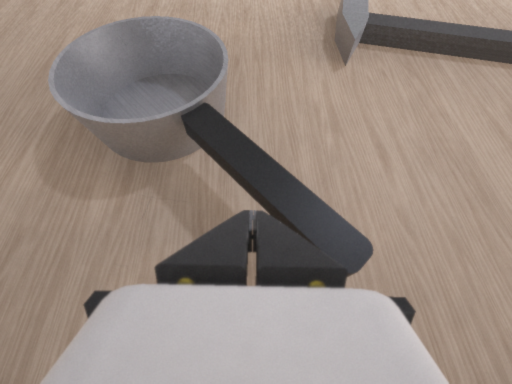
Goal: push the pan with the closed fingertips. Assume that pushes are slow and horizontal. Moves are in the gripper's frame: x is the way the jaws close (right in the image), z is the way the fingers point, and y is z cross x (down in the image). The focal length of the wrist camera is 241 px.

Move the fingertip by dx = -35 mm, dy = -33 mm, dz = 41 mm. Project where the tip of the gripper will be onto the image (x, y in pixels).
[201, 144]

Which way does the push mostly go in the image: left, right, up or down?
up

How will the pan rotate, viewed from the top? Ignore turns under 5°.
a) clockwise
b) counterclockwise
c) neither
c

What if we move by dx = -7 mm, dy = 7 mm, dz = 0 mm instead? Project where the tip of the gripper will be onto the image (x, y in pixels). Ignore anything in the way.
[239, 230]

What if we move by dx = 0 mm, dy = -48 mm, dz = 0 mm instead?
[255, 131]
